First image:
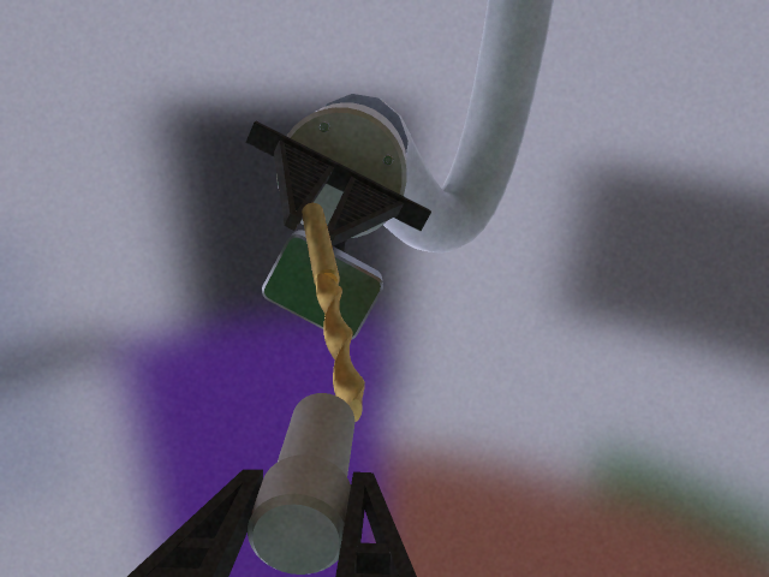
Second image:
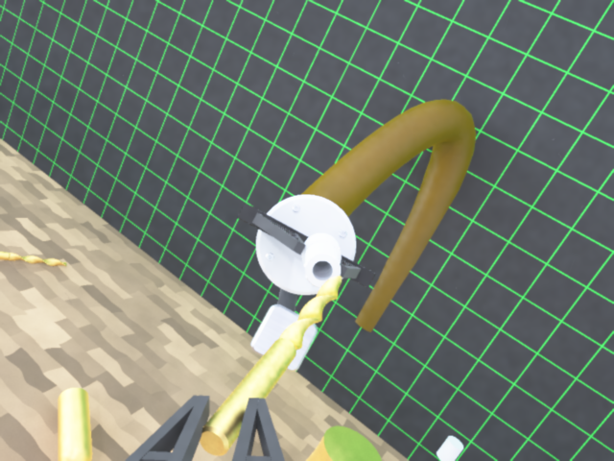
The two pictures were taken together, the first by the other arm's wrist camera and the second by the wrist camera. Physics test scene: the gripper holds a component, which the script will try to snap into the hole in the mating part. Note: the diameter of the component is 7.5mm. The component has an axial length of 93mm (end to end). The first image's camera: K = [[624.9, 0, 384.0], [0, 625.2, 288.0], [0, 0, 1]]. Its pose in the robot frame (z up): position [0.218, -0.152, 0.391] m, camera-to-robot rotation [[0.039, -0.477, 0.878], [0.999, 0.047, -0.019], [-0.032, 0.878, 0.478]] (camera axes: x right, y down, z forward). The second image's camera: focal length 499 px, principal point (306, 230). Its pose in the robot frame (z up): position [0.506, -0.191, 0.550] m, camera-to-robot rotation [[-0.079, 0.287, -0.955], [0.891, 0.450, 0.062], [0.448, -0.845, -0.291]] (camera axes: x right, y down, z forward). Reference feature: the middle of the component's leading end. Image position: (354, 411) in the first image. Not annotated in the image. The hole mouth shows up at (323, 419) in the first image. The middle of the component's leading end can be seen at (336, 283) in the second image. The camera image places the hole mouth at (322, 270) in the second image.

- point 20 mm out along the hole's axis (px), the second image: (323, 284)

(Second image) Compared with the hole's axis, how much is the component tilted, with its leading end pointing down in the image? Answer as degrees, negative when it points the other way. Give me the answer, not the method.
-7

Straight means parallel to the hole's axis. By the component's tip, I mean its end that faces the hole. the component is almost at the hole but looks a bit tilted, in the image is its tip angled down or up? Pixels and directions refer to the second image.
its tip is angled up.
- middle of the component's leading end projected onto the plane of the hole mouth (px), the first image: (354, 413)
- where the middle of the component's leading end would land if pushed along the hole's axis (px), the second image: (336, 282)
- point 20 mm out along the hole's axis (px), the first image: (333, 377)

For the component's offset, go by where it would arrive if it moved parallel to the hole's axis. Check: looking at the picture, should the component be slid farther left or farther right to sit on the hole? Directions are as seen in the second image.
Farther left

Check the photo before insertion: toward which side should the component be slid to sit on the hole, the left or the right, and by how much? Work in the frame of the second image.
The left, 5.2 mm
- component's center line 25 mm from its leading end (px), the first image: (339, 339)

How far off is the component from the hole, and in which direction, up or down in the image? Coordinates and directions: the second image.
4.8 mm down
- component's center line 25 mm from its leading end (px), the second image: (314, 310)
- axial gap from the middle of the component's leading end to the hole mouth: 1.2 mm
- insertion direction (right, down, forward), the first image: [-0.03, 0.34, -0.94]
